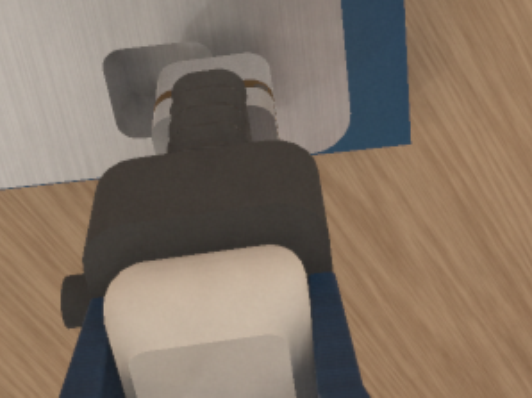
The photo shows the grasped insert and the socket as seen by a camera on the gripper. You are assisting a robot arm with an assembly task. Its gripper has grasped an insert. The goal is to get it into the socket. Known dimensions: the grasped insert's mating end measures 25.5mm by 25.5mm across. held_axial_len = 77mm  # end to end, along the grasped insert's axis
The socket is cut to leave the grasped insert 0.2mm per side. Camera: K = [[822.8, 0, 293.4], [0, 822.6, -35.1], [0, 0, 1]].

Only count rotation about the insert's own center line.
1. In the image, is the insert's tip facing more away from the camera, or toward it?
away
